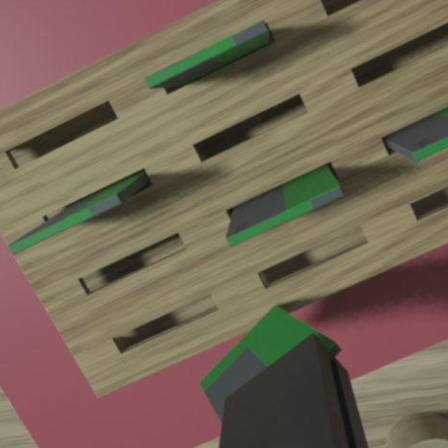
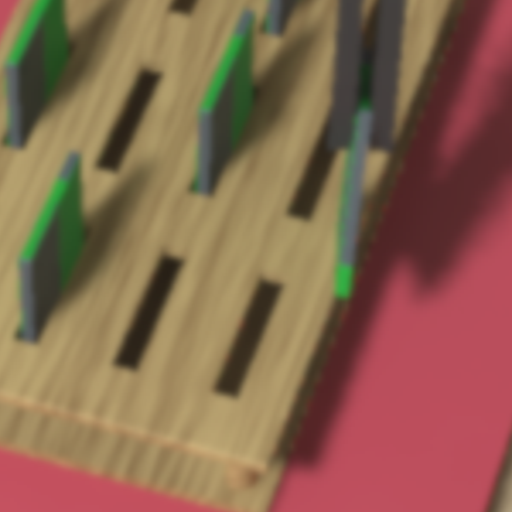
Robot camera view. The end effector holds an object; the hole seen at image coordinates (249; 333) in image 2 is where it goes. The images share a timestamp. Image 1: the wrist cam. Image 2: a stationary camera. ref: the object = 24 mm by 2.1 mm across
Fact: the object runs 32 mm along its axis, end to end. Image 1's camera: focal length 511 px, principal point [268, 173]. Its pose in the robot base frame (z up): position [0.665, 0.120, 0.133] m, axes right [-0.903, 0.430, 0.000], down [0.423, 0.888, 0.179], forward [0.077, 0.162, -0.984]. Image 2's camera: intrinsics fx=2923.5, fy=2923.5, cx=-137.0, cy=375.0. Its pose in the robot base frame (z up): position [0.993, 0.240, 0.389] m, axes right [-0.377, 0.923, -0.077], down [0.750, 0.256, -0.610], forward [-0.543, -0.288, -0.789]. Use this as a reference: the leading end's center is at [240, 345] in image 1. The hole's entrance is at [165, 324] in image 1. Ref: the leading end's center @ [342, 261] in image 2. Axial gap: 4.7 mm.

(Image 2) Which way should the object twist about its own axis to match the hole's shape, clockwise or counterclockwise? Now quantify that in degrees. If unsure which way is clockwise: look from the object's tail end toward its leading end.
clockwise, 14°

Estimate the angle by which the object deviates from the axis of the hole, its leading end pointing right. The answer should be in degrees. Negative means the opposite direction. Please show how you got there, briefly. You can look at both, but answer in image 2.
Leading end at [342, 261]
30 mm back along its center line: [364, 90]
If it were straight, that would be at [352, 134]
The difference has a component of 10.0 px right
At about 6.6 px/mm, that's 10.0 / 6.6 = 1.5 mm
Its tail end leans asin(1.5 / 30) = 3° that way, so its leading end points left
Final answer: -3

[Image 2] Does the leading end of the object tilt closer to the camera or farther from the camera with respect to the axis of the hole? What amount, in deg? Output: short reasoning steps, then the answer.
If it were straight, the object would be seen about 40° from end-on
It's seen about 63° from end-on
Its tail end leans 63 - 40 = 23° farther from the camera, so its leading end points closer to the camera
Final answer: closer, 23°

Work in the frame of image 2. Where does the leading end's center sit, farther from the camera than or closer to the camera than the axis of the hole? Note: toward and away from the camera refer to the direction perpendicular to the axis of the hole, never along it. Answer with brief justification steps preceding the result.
Image 2: leading end at [342, 261], hole at [249, 333]
Image 1: leading end at [240, 345], hole at [165, 324]
Let g be the gap along the axis, d the offset away from image 2's camera, and s the offset to the right in image 2
s ≈ 13.8 mm
In image 2 it looks 12.2 mm out along the axis: 0.62 g + 0.78 d - 0.02 s = 12.2
In image 1 it looks -1.7 mm out along the axis: 0.48 g - 0.78 d + 0.4 s = -1.7
Solving: g = 4.8 mm, d = 12.2 mm
Final answer: farther

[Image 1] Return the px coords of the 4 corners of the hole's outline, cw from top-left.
[111, 338], [210, 293], [219, 310], [120, 354]

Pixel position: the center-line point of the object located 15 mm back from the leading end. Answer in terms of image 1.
[260, 366]

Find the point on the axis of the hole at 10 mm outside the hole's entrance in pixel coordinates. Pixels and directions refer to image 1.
[156, 345]

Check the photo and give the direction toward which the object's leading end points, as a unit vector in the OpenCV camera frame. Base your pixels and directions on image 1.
[-0.33, 0.04, 0.94]

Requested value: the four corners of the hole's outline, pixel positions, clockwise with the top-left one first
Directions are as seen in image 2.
[261, 269], [288, 276], [237, 399], [210, 392]

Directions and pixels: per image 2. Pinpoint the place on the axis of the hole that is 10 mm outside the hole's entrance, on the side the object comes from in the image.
[251, 294]

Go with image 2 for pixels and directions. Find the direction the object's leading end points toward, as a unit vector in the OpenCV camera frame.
[-0.03, 0.86, 0.51]

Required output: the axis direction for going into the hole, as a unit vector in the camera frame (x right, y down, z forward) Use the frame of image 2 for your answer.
[0.08, 0.61, 0.79]

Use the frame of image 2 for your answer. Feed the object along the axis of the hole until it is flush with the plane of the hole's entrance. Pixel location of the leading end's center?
[340, 280]

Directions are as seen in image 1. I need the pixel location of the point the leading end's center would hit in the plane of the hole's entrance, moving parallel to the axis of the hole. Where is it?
[241, 335]
